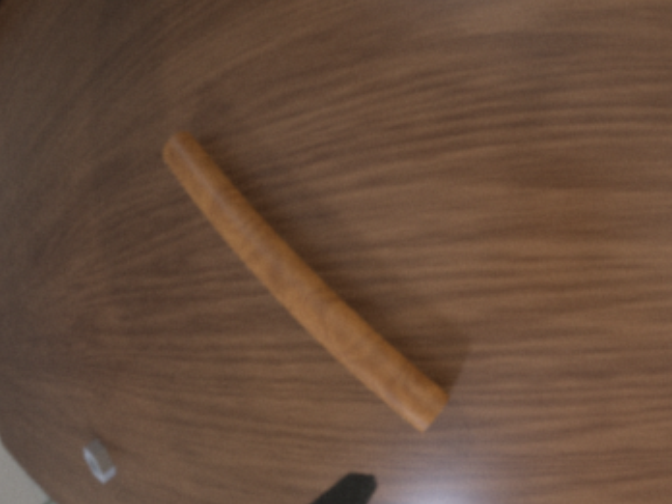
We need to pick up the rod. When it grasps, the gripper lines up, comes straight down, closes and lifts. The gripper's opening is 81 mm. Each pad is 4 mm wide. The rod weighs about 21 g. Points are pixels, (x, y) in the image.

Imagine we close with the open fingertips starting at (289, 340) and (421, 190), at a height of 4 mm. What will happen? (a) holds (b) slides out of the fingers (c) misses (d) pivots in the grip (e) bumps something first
a
